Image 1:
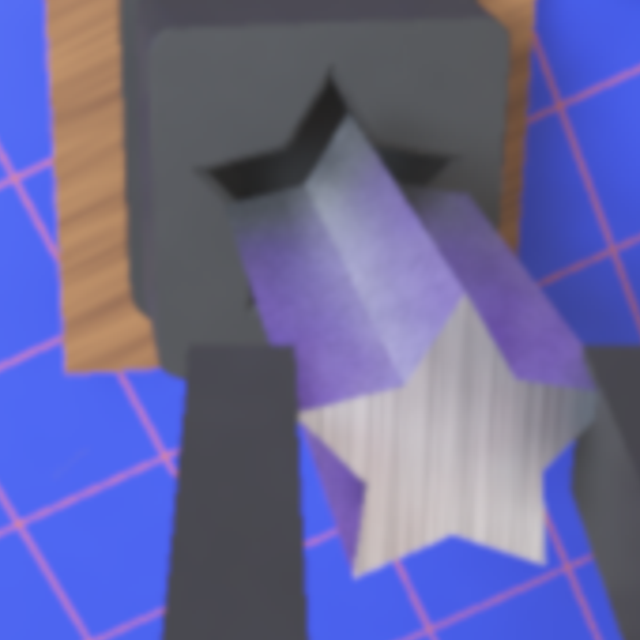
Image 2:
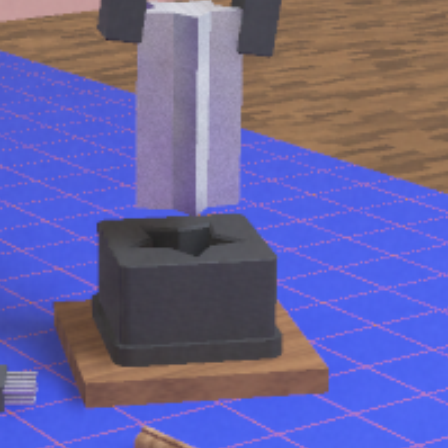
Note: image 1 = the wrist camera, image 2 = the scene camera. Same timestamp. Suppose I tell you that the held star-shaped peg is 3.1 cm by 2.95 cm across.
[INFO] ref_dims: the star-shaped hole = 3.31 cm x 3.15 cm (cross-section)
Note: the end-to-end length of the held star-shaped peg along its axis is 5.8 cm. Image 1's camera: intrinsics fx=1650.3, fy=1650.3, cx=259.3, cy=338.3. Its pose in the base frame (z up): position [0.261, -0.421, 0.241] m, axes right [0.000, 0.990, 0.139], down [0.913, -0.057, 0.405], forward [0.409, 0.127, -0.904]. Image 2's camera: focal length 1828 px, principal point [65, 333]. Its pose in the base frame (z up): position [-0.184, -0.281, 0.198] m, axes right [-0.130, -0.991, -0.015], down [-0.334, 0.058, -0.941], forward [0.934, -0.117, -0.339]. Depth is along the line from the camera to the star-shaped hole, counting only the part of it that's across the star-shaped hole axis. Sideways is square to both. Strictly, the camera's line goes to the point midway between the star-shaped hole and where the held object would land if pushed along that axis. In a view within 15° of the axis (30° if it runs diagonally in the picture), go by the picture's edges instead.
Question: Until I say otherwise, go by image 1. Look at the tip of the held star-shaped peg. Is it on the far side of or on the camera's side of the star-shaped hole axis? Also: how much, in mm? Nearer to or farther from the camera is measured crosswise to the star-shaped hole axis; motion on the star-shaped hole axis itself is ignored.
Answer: 0.3 mm to the far side

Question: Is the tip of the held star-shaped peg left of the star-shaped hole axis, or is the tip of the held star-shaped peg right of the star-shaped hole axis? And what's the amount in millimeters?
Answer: 0.2 mm left
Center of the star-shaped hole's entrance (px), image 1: [330, 205]
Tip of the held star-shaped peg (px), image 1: [345, 237]
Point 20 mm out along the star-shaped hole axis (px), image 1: [359, 260]
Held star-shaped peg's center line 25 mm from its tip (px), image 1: [386, 315]
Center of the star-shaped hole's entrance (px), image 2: [184, 238]
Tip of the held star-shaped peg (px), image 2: [184, 201]
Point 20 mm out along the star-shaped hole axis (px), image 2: [184, 173]
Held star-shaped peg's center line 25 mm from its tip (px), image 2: [185, 119]
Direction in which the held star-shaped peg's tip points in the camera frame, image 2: [0.01, 0.94, 0.34]
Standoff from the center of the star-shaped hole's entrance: 11.3 mm
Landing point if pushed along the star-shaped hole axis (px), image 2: [184, 238]
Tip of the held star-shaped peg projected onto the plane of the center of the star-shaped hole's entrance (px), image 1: [330, 208]
